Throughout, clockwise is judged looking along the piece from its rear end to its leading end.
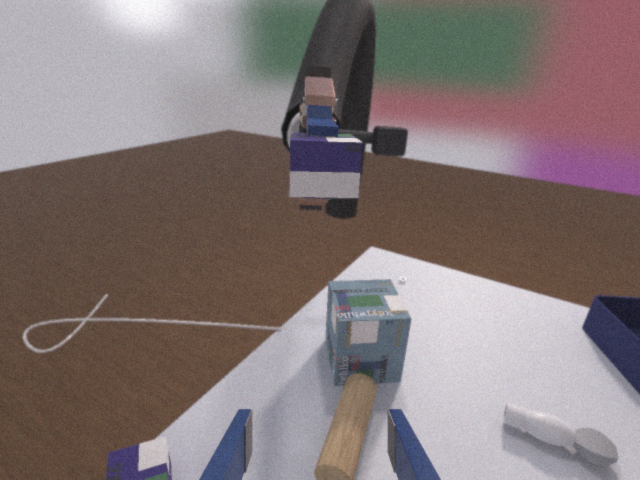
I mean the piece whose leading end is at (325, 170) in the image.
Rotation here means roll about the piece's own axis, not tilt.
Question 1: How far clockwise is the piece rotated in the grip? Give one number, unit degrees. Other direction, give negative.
2
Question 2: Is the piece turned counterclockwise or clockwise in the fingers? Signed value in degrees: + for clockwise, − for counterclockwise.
2
